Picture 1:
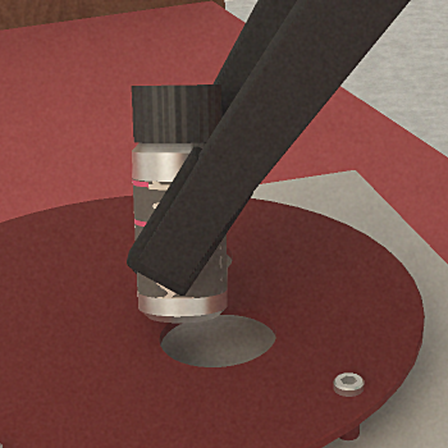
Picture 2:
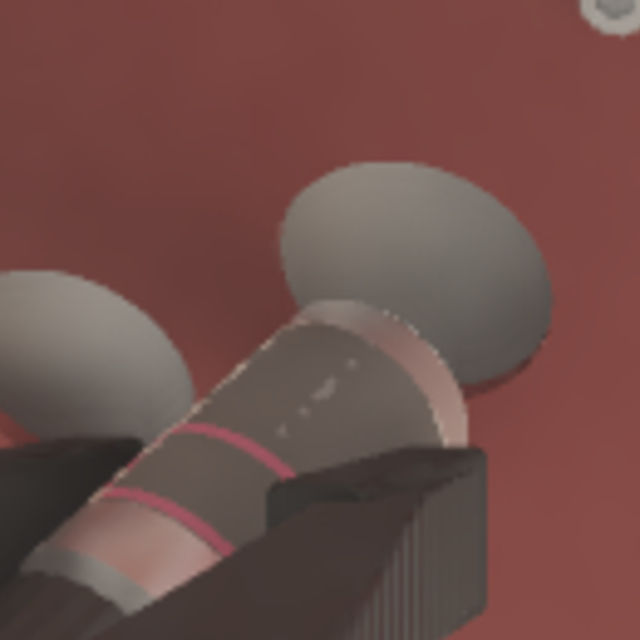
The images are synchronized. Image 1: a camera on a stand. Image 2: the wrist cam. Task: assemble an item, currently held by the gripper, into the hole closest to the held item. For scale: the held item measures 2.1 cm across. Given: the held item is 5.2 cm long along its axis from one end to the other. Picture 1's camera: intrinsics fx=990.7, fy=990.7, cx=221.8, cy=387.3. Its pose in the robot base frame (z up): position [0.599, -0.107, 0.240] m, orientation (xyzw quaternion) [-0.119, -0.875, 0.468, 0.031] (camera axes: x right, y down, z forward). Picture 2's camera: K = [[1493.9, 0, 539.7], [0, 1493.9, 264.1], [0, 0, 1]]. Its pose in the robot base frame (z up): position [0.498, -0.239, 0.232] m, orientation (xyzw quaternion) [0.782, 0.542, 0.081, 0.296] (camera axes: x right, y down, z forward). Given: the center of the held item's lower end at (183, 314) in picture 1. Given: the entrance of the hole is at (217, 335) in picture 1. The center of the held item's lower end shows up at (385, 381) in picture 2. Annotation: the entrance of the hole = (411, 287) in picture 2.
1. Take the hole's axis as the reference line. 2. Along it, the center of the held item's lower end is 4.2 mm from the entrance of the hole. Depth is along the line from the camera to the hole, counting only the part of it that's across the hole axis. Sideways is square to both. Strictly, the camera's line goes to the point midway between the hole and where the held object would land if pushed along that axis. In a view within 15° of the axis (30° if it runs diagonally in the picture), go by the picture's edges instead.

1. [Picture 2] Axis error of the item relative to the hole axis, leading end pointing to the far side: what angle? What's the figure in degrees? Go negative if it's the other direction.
-8

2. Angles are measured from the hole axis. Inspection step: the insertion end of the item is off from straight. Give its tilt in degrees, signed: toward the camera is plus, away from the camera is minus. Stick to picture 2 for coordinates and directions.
8°
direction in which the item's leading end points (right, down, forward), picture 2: [0.47, -0.51, 0.72]

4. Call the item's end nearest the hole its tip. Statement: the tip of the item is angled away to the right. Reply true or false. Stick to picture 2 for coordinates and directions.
true
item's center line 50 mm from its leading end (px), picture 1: (176, 95)
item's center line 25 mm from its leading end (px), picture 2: (224, 546)
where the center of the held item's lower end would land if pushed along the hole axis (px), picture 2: (397, 355)
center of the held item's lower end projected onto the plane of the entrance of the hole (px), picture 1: (184, 330)
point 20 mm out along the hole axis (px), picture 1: (212, 259)

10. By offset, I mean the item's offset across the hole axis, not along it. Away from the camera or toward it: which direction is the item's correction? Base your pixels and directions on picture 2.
Toward the camera.

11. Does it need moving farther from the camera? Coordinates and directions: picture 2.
No.

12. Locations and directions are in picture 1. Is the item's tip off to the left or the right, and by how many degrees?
The left, 3°
